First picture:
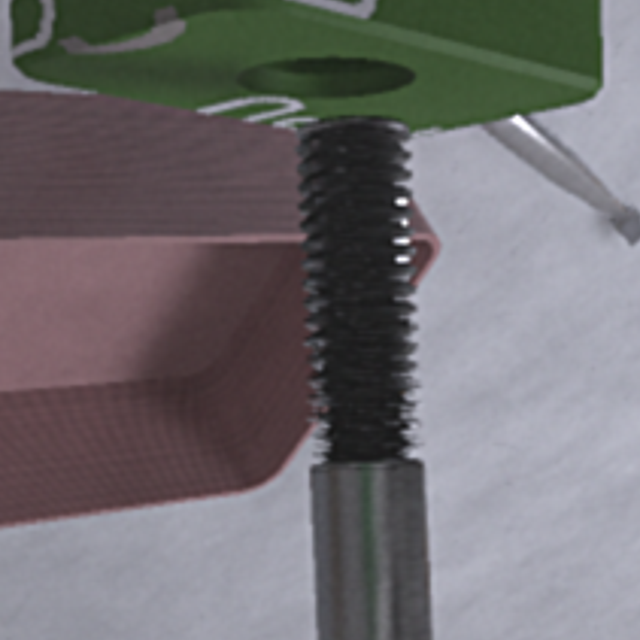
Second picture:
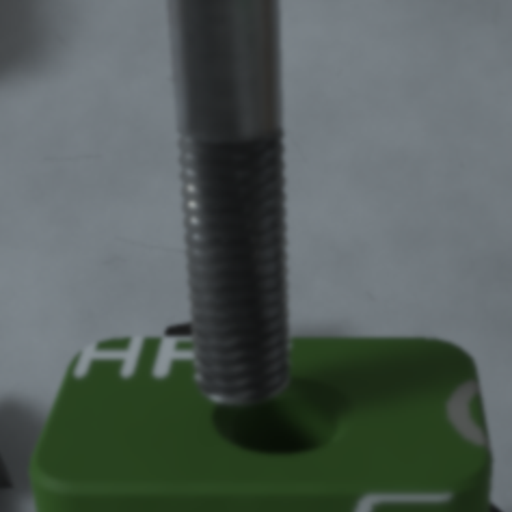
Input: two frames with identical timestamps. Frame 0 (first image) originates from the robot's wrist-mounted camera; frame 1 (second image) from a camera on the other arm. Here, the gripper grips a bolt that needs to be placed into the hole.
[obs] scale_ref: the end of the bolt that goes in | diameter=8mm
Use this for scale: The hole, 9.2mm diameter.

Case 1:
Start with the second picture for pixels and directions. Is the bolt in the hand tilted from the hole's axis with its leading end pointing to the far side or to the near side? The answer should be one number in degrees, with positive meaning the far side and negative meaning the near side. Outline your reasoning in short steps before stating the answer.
Leading end at (243, 381)
20 mm back along its center line: (231, 155)
If it were straight, that would be at (231, 153)
The difference has a component of 2.3 px to the near side
At about 4.81 px/mm, that's 2.3 / 4.81 = 0.5 mm
Its rear end leans asin(0.5 / 20) = 1° that way, so its leading end points to the far side
Answer: 1
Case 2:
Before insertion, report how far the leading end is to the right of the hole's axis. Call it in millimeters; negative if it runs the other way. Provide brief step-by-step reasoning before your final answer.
Leading end at (243, 381), hole at (283, 413)
Gap along the axis ≈ 2.6 mm
Pushed straight in, it lands at (245, 408)
Its miss has a component of 37.9 px left
Scale that way ≈ 11.98 px/mm
Offset = 37.9 / 11.98 = 3.2 mm
Answer: -3.2
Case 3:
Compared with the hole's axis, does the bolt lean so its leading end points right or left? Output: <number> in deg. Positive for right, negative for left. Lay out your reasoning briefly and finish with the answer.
Leading end at (243, 381)
20 mm back along its center line: (231, 155)
If it were straight, that would be at (231, 153)
The difference has a component of 0.6 px right
At about 13.52 px/mm, that's 0.6 / 13.52 = 0.0 mm
Its rear end leans asin(0.0 / 20) = 0° that way
Answer: 0
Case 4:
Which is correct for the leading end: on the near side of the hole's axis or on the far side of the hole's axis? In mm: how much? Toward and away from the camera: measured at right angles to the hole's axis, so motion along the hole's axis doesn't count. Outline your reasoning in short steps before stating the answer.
The second picture: leading end at (243, 381), hole at (283, 413)
The first picture: leading end at (352, 127), hole at (326, 78)
Let g be the gap along the axis, d the offset away from the second picture's camera, and s the offset to the right in the second picture
s ≈ -3.2 mm
In the second picture it looks 2.8 mm out along the axis: 0.84 g + 0.55 d + 0.01 s = 2.8
In the first picture it looks 1.7 mm across the axis (right is positive): -0.65 d - 0.76 s = 1.7
Solving: g = 2.6 mm, d = 1.1 mm
Answer: Far side, 1.1 mm
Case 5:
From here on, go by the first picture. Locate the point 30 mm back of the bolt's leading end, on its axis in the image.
(372, 575)
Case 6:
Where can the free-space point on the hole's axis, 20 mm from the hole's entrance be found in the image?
(335, 385)
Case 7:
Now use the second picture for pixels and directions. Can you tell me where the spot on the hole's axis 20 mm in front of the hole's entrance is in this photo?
(275, 190)
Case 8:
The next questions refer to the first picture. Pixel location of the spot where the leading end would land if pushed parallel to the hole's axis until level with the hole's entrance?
(351, 88)
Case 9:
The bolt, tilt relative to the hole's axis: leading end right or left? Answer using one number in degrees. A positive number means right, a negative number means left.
-1
